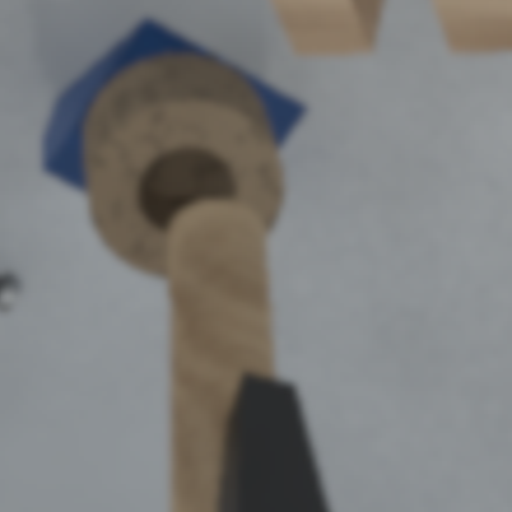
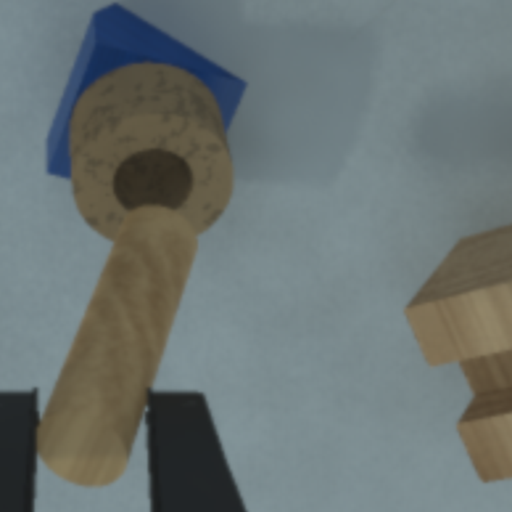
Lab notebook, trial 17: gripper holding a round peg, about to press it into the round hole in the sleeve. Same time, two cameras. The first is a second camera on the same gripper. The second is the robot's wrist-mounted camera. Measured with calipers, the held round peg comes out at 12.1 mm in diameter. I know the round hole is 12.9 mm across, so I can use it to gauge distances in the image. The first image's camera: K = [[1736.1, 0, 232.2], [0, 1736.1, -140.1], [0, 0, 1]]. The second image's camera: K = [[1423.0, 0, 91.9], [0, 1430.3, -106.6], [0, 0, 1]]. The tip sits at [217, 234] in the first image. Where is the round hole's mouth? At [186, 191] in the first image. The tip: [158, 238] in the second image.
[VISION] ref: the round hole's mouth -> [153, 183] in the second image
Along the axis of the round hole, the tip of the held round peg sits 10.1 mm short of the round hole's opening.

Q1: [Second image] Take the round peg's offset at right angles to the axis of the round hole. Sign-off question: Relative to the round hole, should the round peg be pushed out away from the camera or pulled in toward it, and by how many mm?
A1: In toward the camera, 3 mm
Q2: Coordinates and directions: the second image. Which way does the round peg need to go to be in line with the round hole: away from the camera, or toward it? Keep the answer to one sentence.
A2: It needs to go toward the camera.
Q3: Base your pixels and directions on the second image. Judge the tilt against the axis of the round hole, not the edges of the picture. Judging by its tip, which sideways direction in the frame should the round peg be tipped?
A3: Left
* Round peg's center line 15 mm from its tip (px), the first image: [220, 330]
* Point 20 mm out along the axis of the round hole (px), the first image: [202, 272]
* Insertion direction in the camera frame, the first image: [-0.12, -0.29, 0.95]
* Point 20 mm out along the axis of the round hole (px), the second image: [164, 265]
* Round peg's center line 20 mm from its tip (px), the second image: [126, 326]
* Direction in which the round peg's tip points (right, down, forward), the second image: [0.27, -0.40, 0.88]
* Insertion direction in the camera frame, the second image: [-0.04, -0.41, 0.91]
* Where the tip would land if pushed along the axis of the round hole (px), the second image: [153, 198]
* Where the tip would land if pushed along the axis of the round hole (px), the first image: [208, 195]
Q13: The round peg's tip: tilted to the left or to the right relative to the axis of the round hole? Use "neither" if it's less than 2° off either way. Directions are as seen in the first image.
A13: Right
